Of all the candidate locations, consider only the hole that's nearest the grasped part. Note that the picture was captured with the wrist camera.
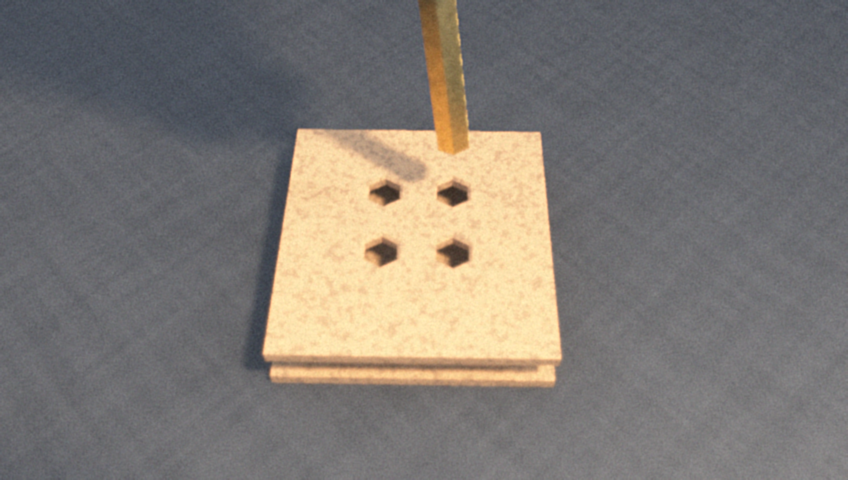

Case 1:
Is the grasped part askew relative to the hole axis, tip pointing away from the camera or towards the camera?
Towards
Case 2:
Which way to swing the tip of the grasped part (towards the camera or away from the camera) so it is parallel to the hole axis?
Away
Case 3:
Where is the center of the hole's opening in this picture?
(452, 191)
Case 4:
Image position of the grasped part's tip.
(453, 145)
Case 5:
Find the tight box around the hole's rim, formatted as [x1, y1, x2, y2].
[436, 178, 468, 204]
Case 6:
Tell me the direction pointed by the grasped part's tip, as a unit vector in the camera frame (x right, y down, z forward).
[0.12, 0.69, 0.72]
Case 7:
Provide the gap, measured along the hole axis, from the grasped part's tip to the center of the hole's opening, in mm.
10.1 mm
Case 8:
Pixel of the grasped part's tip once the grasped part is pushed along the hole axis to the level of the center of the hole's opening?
(451, 191)
